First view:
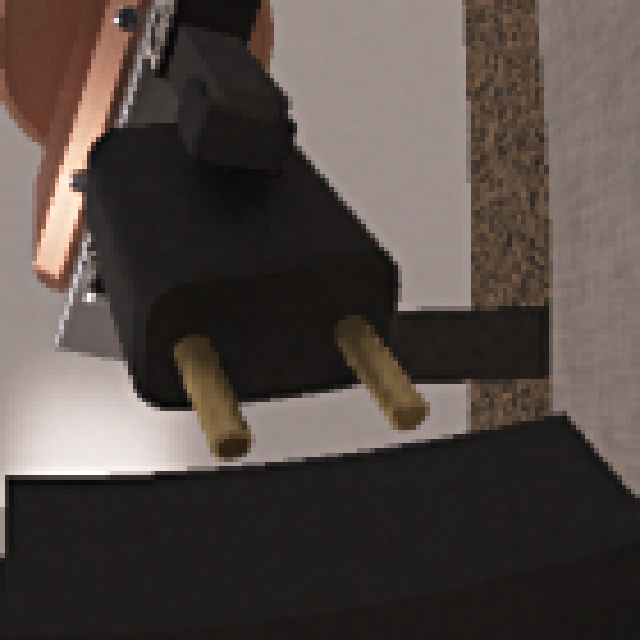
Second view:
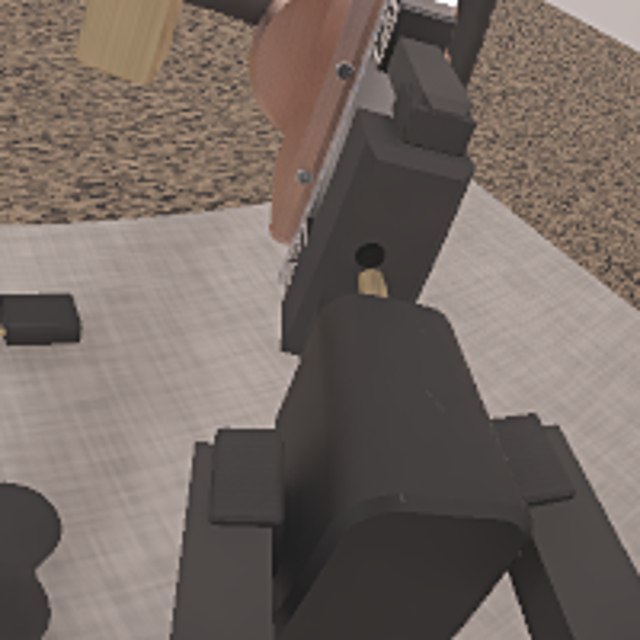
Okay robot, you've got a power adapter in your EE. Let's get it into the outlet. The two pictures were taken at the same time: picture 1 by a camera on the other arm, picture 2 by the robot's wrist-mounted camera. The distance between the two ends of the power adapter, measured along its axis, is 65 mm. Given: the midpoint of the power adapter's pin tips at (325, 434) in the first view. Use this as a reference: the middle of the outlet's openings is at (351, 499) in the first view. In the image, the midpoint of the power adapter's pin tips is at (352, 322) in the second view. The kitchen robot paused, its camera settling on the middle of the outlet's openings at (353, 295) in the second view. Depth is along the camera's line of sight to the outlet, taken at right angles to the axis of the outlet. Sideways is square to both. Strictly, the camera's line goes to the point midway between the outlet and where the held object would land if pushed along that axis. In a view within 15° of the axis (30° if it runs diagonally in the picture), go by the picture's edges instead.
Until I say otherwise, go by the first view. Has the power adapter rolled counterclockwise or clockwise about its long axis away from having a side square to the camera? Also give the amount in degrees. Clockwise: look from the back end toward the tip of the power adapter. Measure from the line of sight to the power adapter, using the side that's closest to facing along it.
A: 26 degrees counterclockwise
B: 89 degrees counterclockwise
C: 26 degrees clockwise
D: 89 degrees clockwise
A
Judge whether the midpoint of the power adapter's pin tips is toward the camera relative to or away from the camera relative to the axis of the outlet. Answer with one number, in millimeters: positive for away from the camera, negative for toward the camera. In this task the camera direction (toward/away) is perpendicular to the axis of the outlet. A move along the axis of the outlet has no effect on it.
-0.9
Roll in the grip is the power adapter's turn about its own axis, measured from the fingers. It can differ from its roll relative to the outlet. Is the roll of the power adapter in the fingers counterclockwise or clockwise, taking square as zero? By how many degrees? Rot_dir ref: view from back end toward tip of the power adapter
clockwise, 15 degrees
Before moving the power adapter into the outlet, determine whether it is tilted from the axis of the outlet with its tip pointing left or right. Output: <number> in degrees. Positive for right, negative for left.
+3
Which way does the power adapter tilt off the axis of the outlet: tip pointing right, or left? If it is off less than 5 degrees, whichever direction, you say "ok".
ok
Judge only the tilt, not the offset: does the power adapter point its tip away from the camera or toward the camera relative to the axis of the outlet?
away
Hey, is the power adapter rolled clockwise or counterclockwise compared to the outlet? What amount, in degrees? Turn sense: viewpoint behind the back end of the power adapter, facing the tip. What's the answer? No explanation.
counterclockwise, 1 degree
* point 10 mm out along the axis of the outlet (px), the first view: (325, 440)
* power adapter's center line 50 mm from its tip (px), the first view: (209, 223)
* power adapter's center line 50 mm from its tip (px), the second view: (381, 513)
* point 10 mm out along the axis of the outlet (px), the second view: (357, 324)
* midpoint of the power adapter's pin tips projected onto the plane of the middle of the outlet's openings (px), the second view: (348, 293)
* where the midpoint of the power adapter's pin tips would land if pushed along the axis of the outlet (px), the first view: (351, 492)
